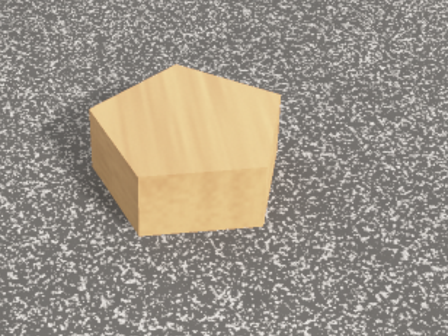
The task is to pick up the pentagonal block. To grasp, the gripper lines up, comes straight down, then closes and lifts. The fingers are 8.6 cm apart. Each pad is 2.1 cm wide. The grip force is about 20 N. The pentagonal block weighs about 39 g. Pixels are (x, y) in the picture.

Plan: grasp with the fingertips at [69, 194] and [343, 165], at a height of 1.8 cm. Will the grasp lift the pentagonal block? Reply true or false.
true
